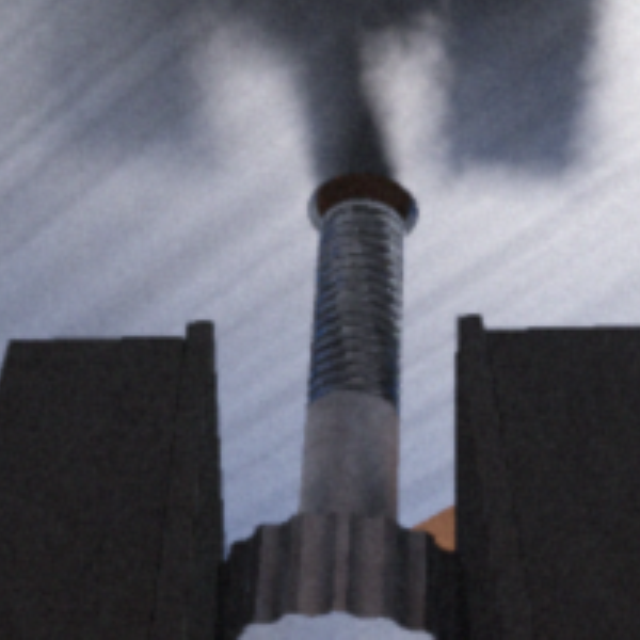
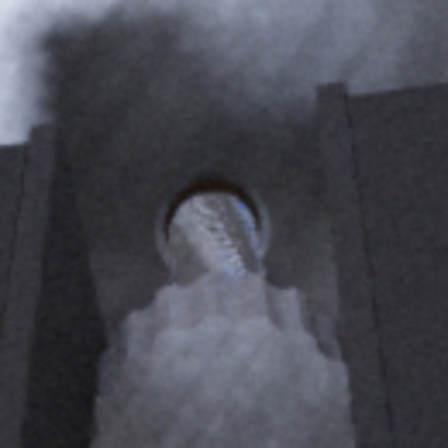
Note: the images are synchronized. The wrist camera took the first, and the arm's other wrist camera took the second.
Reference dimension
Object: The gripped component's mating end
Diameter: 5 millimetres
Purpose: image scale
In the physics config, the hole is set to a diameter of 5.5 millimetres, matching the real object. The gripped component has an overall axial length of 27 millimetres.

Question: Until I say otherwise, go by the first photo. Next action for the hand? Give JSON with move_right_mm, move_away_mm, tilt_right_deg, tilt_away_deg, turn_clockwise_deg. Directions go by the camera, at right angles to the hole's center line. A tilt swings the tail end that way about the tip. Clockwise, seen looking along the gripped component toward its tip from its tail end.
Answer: {"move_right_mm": 0.0, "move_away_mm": -0.1, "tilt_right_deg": 0, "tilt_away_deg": 0, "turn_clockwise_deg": 0}
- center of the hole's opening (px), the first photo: (362, 211)
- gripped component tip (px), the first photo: (362, 226)
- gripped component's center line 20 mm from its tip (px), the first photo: (346, 546)
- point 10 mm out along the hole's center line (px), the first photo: (355, 355)
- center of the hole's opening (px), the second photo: (212, 229)
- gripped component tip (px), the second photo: (213, 234)
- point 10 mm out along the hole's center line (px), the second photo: (218, 296)
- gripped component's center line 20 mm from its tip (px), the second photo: (226, 388)
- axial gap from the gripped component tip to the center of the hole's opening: 1.0 mm
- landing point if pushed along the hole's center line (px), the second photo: (212, 228)
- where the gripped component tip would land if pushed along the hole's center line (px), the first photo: (362, 213)

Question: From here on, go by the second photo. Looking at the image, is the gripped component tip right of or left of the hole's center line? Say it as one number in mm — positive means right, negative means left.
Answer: 0.0
